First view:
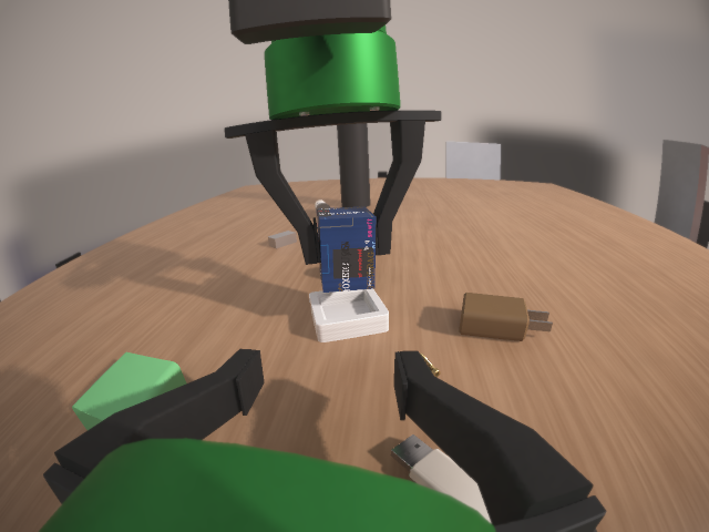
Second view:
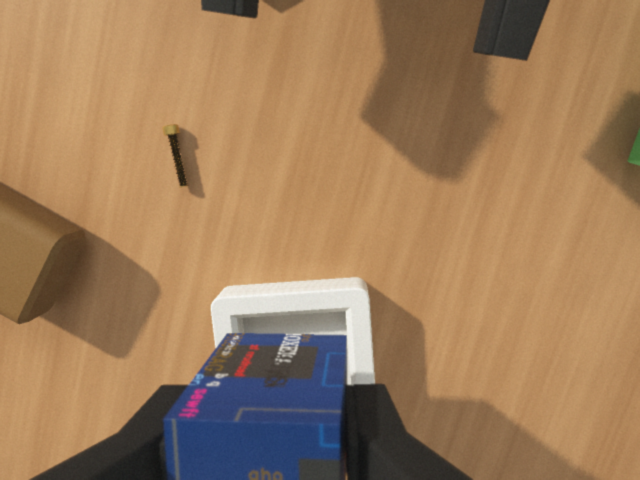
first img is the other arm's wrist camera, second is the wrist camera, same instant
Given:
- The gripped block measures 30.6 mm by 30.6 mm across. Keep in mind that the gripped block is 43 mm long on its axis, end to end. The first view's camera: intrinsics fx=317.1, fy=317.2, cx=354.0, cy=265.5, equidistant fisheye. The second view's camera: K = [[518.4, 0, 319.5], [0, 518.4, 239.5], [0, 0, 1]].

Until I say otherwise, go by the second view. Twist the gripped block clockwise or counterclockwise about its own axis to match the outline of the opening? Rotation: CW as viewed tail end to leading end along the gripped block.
Counterclockwise
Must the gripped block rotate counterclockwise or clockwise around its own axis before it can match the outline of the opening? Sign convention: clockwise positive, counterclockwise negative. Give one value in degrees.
-4
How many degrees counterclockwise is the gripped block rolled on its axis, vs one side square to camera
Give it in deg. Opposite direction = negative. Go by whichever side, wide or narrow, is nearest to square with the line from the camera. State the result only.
17
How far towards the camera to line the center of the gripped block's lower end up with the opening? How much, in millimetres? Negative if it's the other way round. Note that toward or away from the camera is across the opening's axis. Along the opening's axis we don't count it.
-1.2
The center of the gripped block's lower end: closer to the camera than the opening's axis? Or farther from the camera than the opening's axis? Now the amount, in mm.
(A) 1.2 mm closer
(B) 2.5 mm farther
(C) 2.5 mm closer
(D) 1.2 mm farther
A
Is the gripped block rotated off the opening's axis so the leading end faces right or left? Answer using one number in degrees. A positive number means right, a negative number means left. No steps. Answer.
2
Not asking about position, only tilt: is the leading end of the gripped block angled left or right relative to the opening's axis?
Right
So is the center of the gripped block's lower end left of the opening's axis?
Yes
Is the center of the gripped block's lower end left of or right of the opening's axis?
Left
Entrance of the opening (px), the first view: [346, 302]
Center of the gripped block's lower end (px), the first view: [345, 280]
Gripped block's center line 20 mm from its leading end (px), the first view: [345, 250]
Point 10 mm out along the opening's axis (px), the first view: [345, 288]
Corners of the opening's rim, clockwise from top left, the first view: [319, 295], [363, 288], [376, 310], [326, 318]
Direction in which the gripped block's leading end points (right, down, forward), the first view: [0.01, 0.93, 0.37]
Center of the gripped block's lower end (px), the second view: [287, 390]
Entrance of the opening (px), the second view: [295, 368]
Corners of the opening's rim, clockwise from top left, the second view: [235, 319], [345, 312], [353, 416], [247, 421]
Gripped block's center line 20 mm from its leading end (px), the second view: [275, 431]
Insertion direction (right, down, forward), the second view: [0.04, -0.17, 0.98]
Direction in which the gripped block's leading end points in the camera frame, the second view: [0.08, -0.17, 0.98]
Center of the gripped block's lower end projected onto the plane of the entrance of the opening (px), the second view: [293, 364]
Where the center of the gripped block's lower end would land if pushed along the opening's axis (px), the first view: [347, 303]
